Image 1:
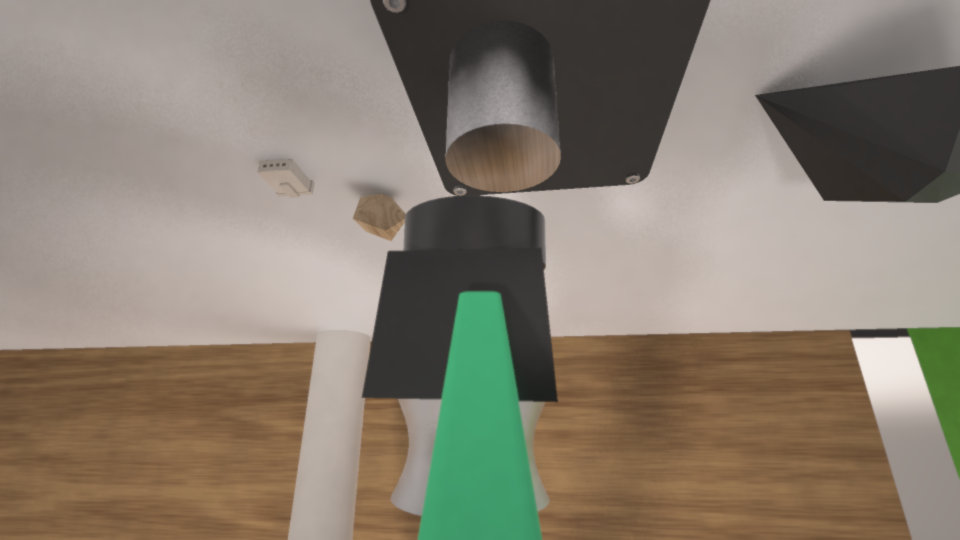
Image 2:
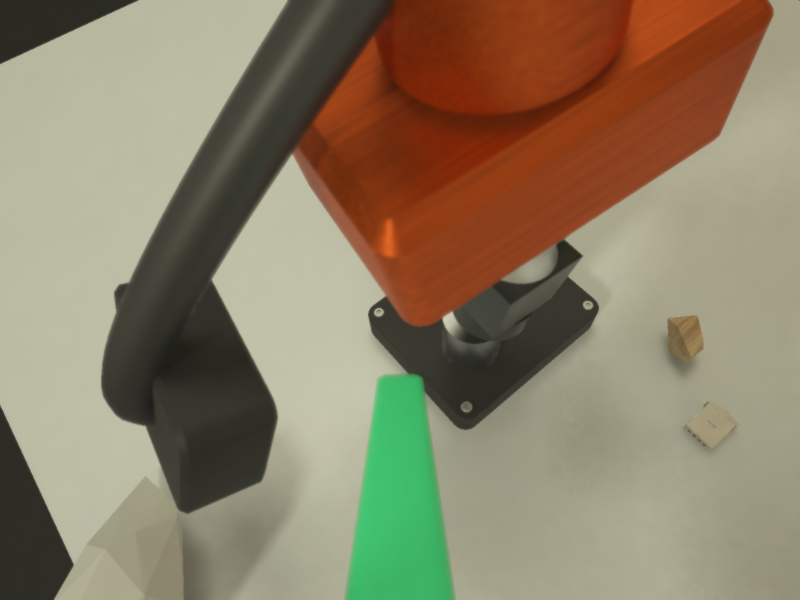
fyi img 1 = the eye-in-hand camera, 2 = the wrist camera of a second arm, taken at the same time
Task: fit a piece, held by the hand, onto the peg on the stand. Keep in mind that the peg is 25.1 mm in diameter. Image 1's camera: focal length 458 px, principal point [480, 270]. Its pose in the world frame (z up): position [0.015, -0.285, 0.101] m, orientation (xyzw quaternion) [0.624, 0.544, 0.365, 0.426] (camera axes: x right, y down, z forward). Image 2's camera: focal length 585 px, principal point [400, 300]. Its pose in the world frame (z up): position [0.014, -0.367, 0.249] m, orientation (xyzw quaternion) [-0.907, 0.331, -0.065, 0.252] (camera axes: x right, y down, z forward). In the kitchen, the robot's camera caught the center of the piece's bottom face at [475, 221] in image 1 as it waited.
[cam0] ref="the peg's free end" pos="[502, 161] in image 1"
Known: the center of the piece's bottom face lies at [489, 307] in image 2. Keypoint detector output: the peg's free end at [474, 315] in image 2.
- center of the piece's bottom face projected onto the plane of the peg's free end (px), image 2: [487, 324]
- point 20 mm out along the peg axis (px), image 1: [503, 244]
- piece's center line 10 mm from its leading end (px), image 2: [495, 292]
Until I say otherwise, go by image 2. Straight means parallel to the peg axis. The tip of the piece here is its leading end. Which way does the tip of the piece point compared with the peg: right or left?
Left
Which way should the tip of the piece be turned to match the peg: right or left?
Right
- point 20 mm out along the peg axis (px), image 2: [477, 290]
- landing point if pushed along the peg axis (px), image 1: [475, 167]
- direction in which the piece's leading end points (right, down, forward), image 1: [0.01, -0.98, 0.22]
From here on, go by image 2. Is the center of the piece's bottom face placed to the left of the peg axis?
no
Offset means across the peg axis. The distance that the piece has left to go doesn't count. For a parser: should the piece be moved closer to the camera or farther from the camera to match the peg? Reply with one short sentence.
It should be moved farther from the camera.
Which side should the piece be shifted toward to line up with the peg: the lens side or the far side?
the far side
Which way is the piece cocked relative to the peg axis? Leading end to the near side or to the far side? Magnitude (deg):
6 deg to the near side
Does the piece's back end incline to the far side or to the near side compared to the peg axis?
far side
